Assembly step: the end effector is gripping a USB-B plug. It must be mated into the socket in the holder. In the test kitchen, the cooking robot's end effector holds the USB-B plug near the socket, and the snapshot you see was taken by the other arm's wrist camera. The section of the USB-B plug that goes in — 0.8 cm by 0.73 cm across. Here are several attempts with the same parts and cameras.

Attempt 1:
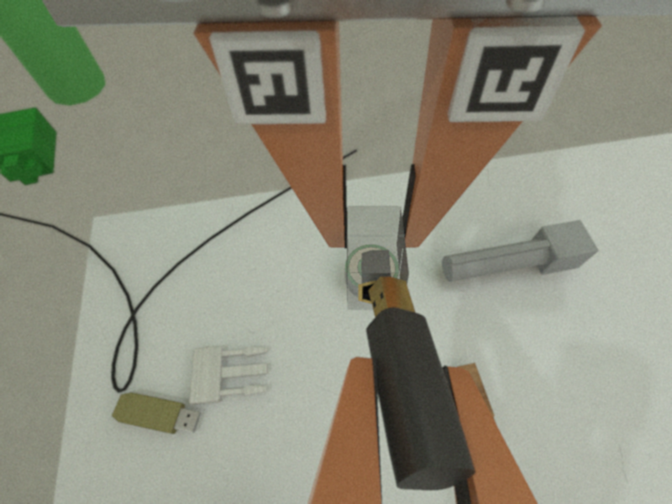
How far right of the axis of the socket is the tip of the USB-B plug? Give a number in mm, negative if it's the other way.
2.6
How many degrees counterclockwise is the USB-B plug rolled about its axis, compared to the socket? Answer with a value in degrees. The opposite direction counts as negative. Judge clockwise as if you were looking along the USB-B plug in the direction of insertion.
-29
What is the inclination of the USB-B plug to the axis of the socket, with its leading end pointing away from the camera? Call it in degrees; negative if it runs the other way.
3
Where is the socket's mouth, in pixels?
(376, 292)
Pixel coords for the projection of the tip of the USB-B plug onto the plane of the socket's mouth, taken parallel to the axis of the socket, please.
(385, 283)

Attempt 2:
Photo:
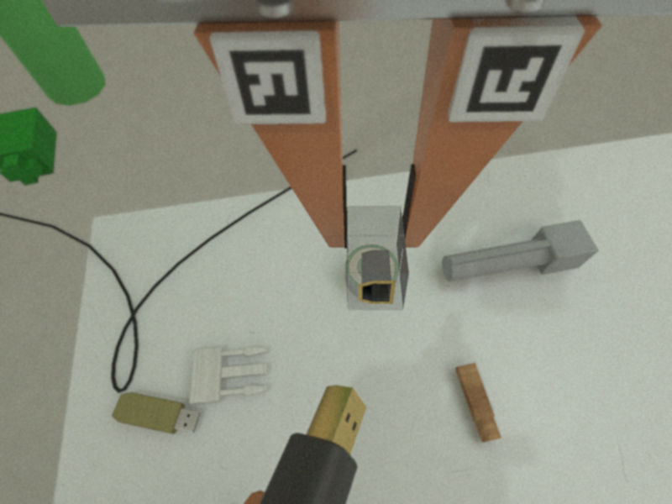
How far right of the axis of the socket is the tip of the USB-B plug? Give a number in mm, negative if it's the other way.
-7.9
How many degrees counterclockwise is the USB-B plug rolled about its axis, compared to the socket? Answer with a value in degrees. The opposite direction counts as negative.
24
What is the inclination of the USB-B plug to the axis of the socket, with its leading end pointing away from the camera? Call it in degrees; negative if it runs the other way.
2
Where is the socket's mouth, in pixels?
(376, 292)
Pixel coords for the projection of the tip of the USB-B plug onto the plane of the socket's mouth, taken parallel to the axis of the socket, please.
(347, 289)
